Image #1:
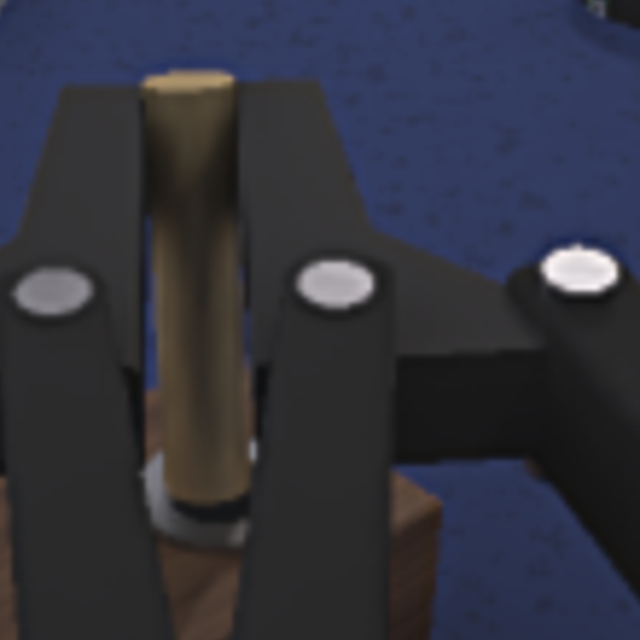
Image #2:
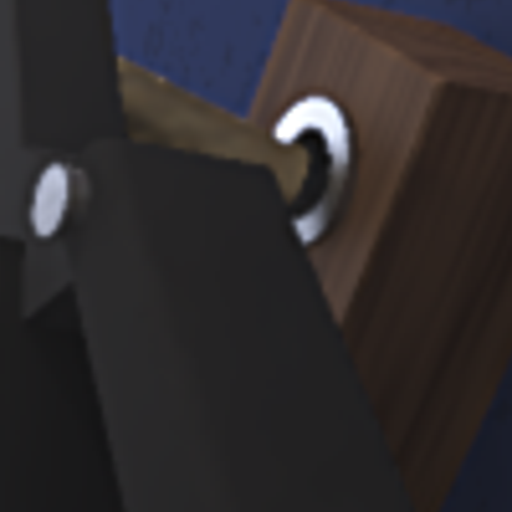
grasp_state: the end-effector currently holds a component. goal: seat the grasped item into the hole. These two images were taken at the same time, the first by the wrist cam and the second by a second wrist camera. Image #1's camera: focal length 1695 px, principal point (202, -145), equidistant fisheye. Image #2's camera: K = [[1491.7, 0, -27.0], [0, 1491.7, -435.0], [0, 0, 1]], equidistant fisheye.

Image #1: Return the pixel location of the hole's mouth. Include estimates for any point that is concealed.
(219, 487)
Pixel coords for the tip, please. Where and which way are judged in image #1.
(207, 484)
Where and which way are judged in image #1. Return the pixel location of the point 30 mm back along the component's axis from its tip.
(190, 126)
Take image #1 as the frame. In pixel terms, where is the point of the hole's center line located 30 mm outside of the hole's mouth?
(211, 184)
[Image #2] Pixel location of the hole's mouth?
(303, 172)
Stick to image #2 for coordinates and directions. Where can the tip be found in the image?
(286, 184)
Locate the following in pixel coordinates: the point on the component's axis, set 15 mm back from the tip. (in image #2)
(139, 111)
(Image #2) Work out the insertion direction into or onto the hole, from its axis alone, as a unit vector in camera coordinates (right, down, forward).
[0.92, 0.32, 0.24]
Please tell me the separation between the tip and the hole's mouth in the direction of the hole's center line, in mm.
1.3 mm
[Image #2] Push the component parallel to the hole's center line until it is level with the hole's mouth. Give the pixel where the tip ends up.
(298, 186)
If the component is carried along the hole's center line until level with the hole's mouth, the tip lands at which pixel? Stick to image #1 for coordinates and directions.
(208, 496)
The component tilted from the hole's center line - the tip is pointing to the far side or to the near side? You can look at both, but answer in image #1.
Near side
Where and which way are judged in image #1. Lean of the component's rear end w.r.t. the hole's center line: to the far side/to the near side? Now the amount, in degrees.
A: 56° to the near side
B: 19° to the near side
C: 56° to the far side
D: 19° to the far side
D
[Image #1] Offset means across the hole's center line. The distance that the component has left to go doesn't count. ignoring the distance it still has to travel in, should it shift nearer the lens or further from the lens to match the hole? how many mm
further from the lens, 0.9 mm
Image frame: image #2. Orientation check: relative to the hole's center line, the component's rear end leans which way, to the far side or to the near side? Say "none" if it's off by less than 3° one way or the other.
Far side
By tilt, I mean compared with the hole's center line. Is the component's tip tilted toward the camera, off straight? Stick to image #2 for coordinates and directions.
Yes.
